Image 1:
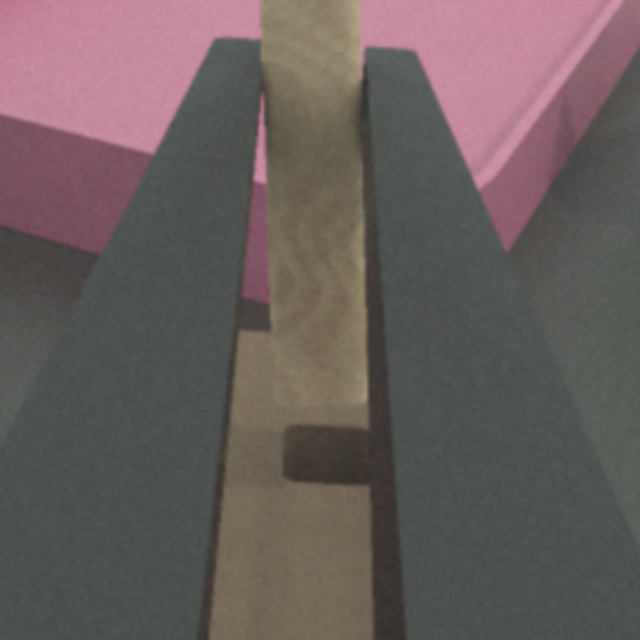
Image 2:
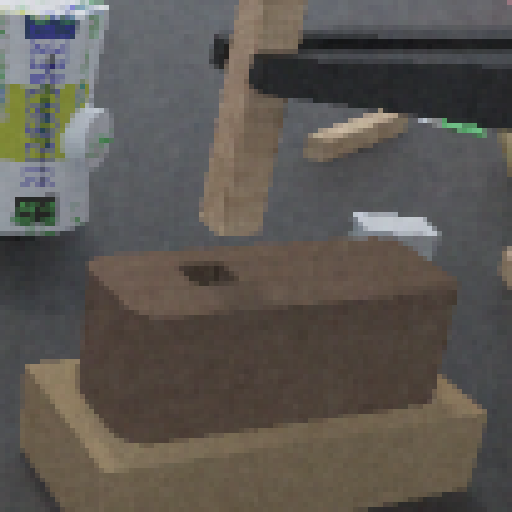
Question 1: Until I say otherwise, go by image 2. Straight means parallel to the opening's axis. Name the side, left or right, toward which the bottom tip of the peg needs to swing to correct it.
right

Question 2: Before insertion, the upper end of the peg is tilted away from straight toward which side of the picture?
Right

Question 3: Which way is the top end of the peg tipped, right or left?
It's tipped right.

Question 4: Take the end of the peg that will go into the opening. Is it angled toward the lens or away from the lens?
Away from the lens

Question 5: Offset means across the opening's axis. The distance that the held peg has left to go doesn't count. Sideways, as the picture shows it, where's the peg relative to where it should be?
Too far right
